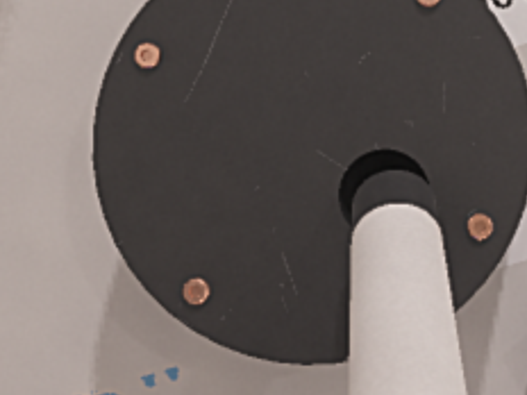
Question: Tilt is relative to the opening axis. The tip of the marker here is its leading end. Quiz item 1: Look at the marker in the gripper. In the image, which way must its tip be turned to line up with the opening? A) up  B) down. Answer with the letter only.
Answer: B
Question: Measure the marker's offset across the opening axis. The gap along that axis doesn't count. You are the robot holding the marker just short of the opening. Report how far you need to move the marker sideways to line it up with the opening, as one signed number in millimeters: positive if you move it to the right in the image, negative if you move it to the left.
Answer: -3.3 mm
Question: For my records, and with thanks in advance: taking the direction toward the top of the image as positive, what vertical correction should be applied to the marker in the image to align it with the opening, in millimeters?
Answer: +1.7 mm
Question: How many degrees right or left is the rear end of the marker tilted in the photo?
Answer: 7° right.
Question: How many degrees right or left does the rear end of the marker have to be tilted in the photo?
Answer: 7° left.
